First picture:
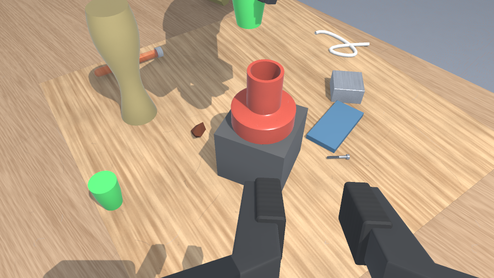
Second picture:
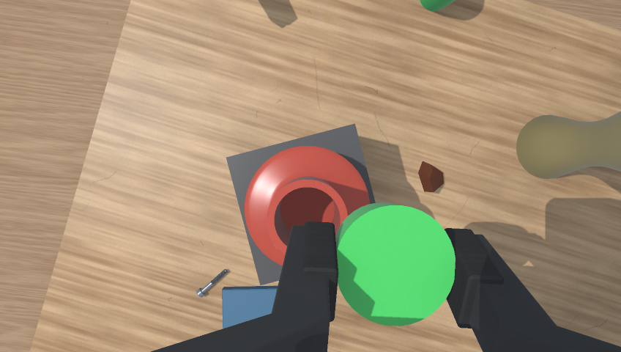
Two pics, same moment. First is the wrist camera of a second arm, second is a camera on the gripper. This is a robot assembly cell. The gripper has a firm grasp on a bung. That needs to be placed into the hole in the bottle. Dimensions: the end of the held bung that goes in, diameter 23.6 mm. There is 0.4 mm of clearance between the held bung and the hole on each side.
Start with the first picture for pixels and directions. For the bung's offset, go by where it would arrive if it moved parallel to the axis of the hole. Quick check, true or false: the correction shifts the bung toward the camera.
True
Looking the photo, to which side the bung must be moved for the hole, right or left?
Right
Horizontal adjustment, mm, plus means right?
14.2 mm
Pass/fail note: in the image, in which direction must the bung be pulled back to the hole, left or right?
Right
